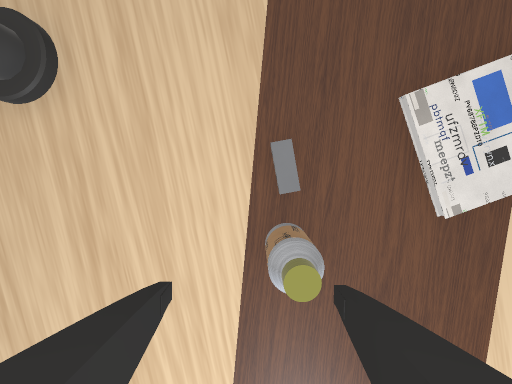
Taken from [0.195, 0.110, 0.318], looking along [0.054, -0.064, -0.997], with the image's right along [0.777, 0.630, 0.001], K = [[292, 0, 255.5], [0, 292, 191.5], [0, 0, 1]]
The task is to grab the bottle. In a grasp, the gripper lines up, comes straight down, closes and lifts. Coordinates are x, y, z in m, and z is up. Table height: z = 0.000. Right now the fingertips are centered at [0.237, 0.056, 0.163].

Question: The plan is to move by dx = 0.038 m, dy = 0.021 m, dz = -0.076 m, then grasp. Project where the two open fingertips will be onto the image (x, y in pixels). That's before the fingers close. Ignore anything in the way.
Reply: [251, 260] and [361, 262]

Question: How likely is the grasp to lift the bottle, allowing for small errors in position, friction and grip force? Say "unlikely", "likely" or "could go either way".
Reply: could go either way

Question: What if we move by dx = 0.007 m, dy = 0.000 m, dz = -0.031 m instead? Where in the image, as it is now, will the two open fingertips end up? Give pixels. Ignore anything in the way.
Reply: [194, 277] and [329, 280]

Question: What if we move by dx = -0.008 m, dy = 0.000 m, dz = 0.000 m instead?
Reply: [161, 282] and [323, 285]
